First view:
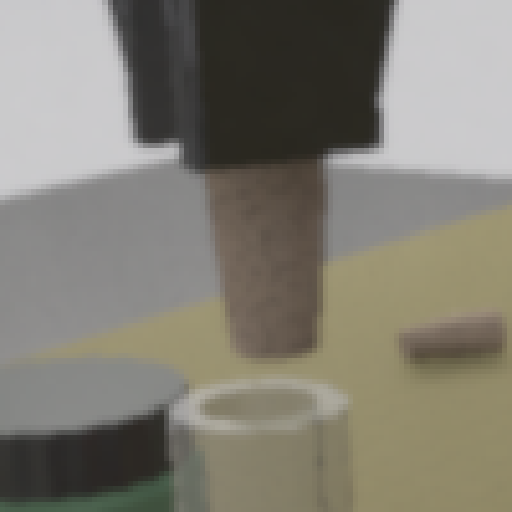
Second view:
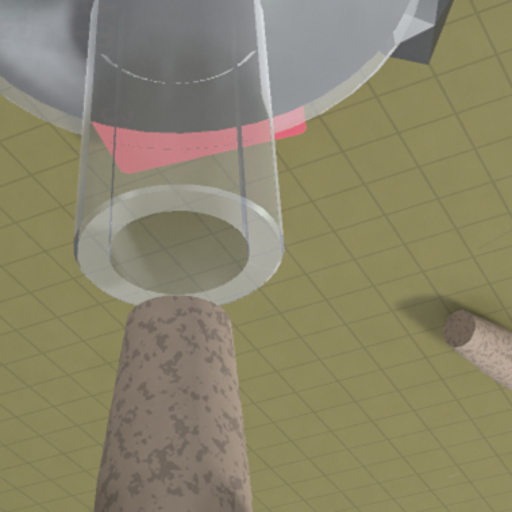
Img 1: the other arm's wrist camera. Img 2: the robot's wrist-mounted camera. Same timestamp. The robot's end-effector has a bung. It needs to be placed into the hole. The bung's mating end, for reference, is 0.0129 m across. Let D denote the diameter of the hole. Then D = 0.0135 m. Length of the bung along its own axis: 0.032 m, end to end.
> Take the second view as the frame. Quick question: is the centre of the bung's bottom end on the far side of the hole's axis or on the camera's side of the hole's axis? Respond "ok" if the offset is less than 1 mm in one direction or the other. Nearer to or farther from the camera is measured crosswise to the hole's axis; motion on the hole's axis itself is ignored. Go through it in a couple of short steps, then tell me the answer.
The second view: leading end at [178, 324], hole at [178, 254]
The first view: leading end at [276, 347], hole at [257, 403]
Let g be the gap along the axis, d the offset away from the second view's camera, and s the offset to the right in the second view
s ≈ 0.0 mm
In the second view it looks 6.4 mm out along the axis: 0.81 g + 0.58 d = 6.4
In the first view it looks 2.5 mm across the axis (right is positive): 0.95 d - 0.32 s = 2.5
Solving: g = 6.0 mm, d = 2.6 mm
So: Far side
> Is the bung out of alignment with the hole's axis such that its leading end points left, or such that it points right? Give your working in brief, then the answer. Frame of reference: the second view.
Leading end at [178, 324]
10 mm back along its center line: [175, 425]
If it were straight, that would be at [179, 426]
The difference has a component of 3.8 px left
At about 11.53 px/mm, that's 3.8 / 11.53 = 0.3 mm
Its rear end leans asin(0.3 / 10) = 2° that way, so its leading end points right
So: Right
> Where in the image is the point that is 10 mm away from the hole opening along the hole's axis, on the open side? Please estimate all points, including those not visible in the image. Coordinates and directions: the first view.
[251, 316]
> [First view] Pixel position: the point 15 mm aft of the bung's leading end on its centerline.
[267, 214]
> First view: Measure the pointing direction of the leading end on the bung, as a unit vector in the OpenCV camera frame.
[0.05, 0.91, 0.41]
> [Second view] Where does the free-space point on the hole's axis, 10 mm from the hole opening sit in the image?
[179, 347]
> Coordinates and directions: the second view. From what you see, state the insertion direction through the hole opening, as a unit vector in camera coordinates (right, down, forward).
[0.00, -0.68, 0.73]
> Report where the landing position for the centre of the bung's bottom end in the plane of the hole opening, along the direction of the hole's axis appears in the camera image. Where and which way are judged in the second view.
[178, 270]
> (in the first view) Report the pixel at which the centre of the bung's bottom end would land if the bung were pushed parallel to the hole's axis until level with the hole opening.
[279, 400]
